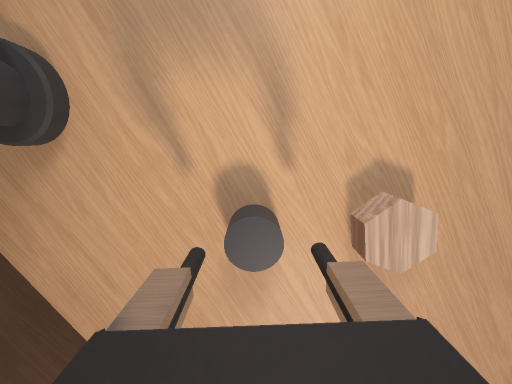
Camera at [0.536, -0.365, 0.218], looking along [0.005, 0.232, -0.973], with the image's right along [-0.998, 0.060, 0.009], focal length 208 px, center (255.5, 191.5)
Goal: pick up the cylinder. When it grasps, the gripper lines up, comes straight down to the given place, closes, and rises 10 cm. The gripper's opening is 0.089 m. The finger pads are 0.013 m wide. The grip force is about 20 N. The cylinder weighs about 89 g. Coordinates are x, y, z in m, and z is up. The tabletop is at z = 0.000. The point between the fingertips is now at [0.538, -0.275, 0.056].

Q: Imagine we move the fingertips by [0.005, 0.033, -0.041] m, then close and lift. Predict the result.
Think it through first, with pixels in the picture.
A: Open fingertips: [214, 261] and [295, 258]
Their height above the table: 0.015 m
Way in: clear.
The fingers overlap it by 0.023 m from their tips.
They meet a corner or a slope.
That's too steep for friction to hold.
Answer: It slips out as the fingers close.
